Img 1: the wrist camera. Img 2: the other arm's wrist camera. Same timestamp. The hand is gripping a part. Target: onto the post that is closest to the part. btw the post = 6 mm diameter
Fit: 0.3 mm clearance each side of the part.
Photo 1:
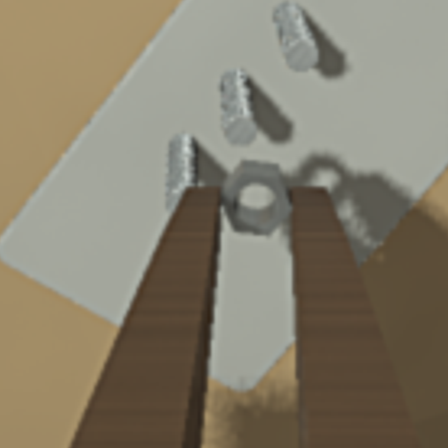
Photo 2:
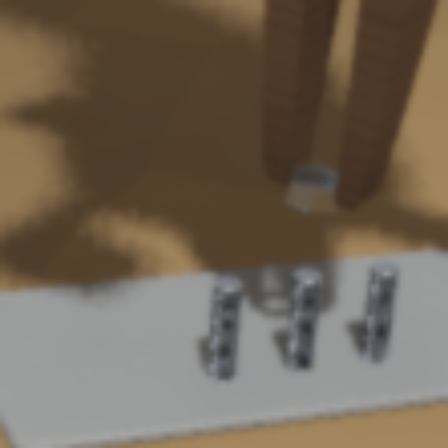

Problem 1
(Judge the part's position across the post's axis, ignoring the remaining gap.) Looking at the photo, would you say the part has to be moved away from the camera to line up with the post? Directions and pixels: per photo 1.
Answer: No

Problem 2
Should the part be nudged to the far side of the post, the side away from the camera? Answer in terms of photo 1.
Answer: No

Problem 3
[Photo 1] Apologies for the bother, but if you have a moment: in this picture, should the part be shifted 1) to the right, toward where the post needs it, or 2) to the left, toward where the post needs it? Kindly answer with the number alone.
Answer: 2

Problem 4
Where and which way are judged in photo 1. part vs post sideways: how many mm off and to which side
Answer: 1.2 mm, right

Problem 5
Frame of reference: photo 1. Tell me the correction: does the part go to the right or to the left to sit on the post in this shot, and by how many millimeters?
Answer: To the left, 1.2 millimeters
